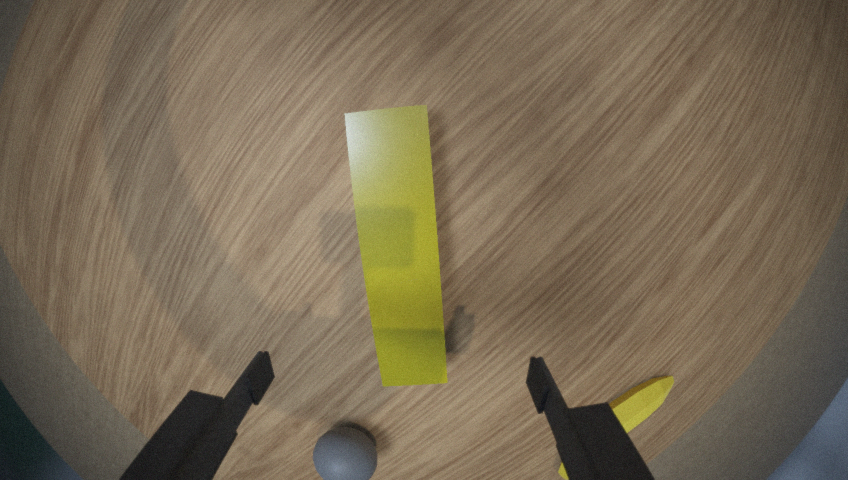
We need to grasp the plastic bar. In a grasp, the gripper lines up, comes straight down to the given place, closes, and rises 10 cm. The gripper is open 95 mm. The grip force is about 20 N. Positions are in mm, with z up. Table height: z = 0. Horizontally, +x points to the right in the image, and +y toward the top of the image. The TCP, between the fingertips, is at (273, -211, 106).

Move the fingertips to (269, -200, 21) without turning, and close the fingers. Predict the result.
It's held firmly, and lifts cleanly.

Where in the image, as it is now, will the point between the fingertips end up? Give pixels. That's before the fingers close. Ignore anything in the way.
(400, 265)

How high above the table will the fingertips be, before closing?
21 mm

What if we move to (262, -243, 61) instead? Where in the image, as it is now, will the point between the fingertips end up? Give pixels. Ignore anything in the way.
(384, 368)

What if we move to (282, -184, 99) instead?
(421, 298)

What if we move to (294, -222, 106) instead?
(453, 396)

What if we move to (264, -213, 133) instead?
(358, 432)
